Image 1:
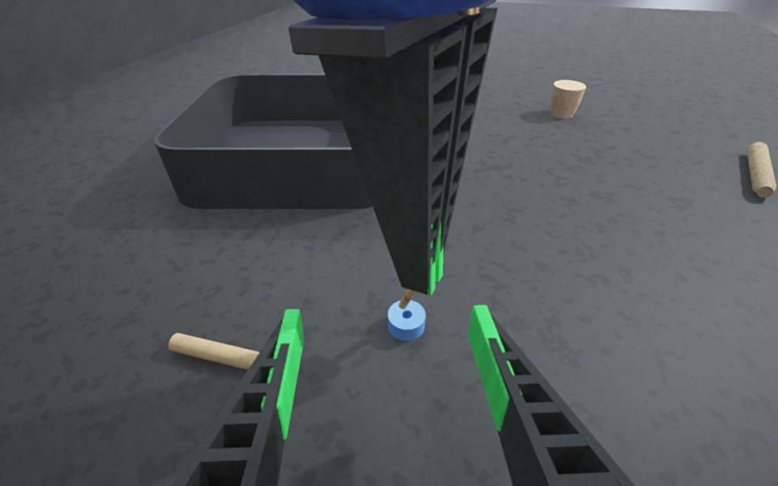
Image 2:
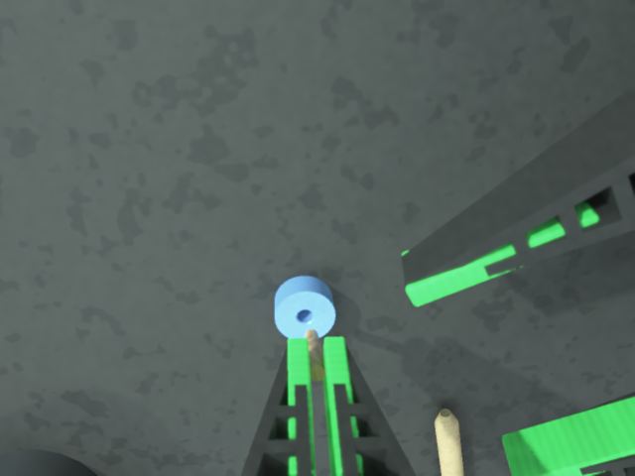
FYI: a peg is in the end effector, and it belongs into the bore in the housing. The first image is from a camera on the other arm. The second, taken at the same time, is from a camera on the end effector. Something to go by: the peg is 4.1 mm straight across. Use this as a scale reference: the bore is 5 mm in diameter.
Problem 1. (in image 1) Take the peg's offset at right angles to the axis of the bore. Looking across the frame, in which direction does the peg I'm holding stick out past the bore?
To the left.
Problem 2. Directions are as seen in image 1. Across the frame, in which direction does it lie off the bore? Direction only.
left
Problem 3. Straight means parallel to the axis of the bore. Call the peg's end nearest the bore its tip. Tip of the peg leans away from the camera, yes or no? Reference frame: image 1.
Yes
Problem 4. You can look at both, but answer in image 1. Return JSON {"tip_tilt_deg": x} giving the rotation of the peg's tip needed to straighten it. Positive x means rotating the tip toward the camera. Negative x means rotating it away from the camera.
{"tip_tilt_deg": 7}
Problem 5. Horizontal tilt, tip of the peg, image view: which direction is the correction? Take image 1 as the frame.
Right
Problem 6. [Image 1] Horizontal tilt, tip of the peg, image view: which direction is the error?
Left
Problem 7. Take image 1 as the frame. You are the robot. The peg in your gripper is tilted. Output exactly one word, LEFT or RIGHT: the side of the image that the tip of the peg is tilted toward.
LEFT
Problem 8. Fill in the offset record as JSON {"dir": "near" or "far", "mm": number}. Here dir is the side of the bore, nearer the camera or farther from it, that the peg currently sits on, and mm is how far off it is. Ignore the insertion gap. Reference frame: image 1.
{"dir": "near", "mm": 1}
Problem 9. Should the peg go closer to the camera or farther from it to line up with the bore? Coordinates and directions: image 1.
Farther
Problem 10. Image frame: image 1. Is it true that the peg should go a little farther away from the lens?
Yes
